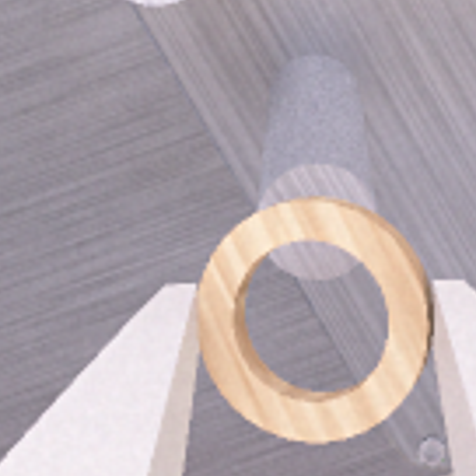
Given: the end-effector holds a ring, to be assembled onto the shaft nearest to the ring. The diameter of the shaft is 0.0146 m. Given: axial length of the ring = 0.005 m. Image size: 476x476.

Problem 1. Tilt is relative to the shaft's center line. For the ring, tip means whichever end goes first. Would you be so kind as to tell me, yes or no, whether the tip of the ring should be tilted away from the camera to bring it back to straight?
No
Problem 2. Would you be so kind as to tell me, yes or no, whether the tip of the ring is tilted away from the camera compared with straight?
Yes
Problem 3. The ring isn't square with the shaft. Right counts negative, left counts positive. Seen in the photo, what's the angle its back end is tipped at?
13°
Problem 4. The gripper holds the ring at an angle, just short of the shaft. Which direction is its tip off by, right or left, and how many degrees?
Right, 13 degrees
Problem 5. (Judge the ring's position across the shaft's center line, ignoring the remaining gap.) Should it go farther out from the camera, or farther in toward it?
Farther in toward the camera, 5.1 mm.
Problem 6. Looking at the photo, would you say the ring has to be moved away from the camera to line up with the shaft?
No
